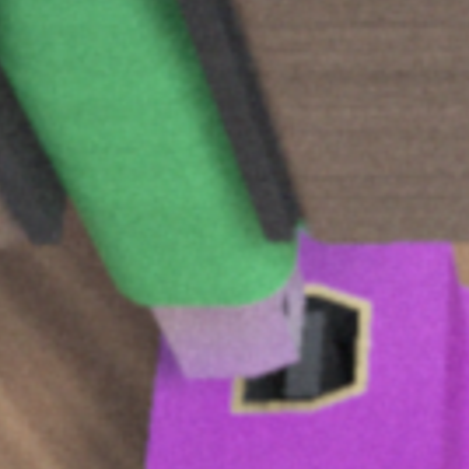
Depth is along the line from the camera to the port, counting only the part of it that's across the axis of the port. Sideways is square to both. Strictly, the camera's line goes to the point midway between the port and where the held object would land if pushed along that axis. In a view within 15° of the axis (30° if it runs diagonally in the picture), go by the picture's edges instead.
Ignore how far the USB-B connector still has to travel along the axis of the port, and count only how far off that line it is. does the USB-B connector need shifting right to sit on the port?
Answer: yes
